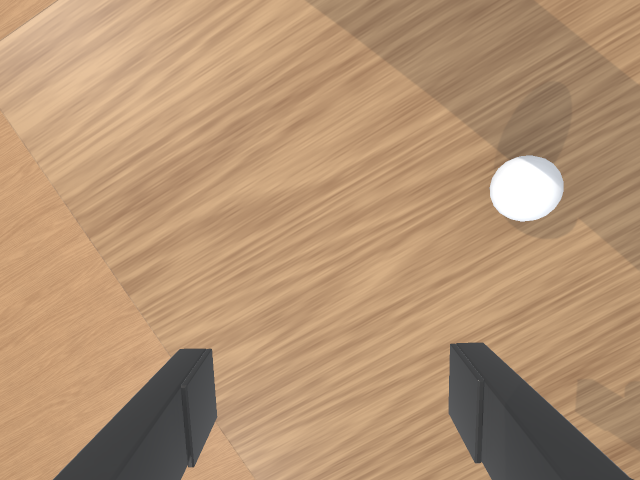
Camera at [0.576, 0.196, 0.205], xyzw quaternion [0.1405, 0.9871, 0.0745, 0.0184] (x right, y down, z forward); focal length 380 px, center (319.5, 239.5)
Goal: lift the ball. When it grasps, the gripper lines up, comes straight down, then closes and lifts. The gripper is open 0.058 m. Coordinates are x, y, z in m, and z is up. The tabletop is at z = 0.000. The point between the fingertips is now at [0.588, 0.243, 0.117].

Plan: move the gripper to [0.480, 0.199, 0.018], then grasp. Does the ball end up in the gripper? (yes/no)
no

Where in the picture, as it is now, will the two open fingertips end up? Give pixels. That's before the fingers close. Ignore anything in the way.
[460, 132] and [583, 128]

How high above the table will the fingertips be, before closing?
0.018 m

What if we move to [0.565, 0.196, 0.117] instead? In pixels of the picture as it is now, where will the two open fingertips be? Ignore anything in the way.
[244, 173] and [500, 165]

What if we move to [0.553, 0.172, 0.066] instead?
[288, 98] and [454, 93]

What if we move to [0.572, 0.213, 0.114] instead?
[241, 246] and [481, 240]

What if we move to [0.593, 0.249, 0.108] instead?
[213, 387] and [424, 383]

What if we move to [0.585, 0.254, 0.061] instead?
[271, 331] and [417, 328]

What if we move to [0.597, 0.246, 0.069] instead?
[231, 328] and [385, 325]

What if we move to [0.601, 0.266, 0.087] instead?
[226, 406] and [398, 403]
